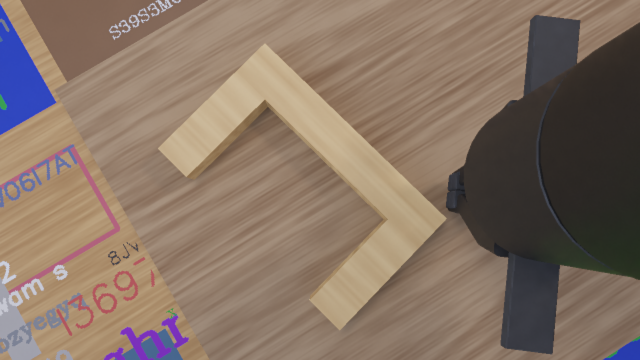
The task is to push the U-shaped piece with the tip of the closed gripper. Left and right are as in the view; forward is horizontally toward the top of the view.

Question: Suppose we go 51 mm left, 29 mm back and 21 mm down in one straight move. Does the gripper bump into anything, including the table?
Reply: Yes.
